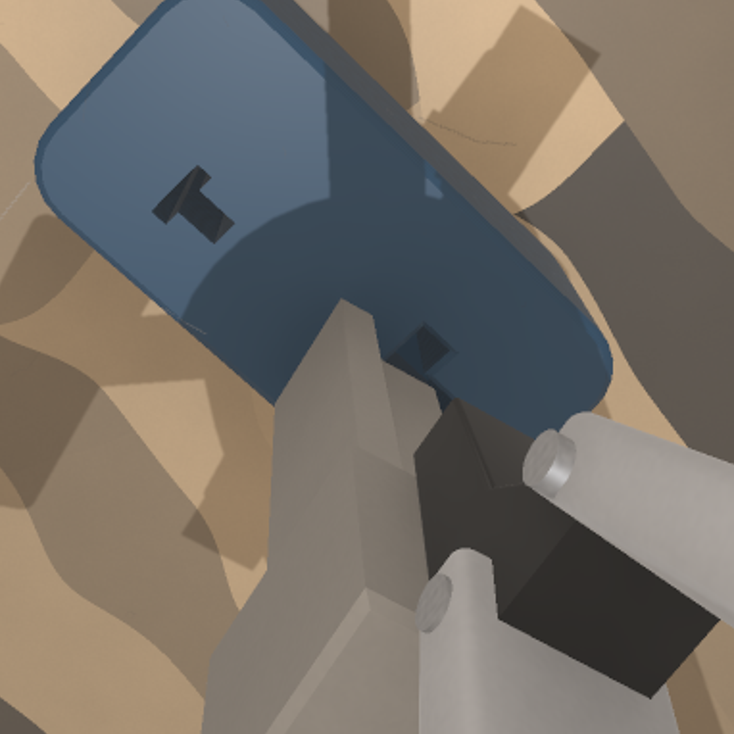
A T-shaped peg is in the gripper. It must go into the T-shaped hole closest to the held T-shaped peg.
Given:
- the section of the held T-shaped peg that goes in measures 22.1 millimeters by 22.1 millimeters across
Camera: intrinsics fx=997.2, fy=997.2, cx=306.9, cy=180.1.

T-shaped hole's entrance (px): (422, 413)
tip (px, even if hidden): (363, 379)
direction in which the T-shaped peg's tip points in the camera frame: [-0.01, -0.24, 0.97]
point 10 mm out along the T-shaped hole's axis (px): (427, 443)
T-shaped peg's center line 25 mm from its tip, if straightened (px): (368, 459)
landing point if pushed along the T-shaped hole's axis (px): (363, 378)
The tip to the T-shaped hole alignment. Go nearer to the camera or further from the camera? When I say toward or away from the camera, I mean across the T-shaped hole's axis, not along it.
further
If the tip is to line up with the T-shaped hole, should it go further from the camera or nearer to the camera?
further
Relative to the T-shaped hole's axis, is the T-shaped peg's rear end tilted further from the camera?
no
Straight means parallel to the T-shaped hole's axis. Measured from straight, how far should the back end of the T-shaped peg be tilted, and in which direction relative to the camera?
2°, away from the camera
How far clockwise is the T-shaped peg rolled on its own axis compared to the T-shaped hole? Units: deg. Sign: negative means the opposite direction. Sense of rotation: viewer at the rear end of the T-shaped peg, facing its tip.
-14
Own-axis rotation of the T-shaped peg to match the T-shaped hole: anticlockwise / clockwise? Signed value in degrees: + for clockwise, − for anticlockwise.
14
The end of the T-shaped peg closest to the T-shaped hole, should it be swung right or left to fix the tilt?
It should be swung right.
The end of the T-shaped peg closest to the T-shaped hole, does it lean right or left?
It leans left.
